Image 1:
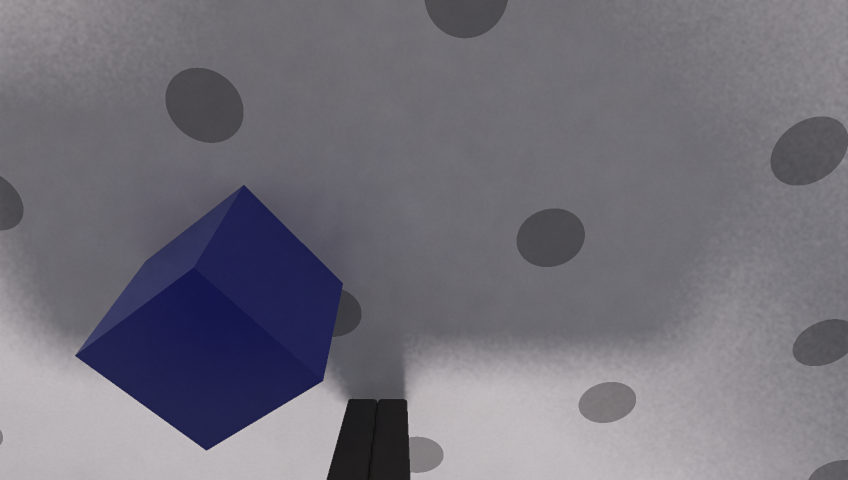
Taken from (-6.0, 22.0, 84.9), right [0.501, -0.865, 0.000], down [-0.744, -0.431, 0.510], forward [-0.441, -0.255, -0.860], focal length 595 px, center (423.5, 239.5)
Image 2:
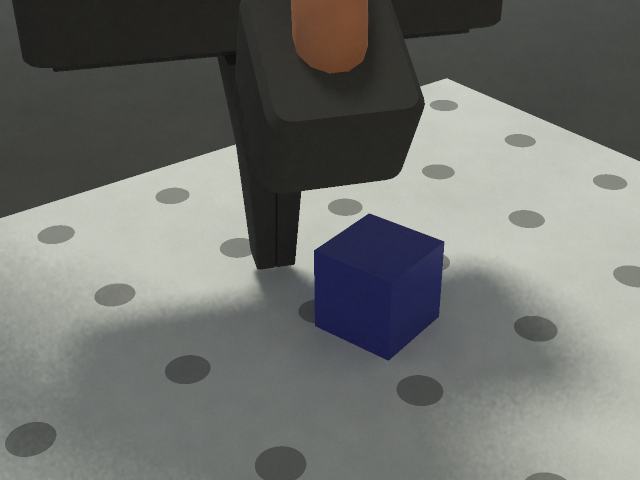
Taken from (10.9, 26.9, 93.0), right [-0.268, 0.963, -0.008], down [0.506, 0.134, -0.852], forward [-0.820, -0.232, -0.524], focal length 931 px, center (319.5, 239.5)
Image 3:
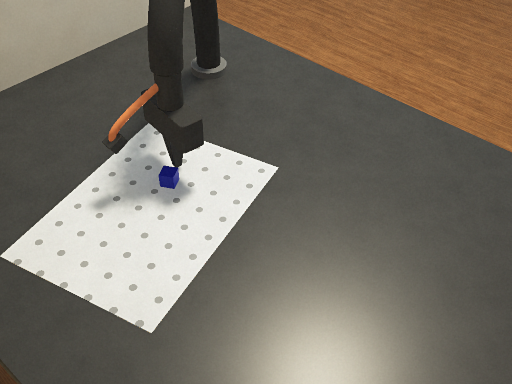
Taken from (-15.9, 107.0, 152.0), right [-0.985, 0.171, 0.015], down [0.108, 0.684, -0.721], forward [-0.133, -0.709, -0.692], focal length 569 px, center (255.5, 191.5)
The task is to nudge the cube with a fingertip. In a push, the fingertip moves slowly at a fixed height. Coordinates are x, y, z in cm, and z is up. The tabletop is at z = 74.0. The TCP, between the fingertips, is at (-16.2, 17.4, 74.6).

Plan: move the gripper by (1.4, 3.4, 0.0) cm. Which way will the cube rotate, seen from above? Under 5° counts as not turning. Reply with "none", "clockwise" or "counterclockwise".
none
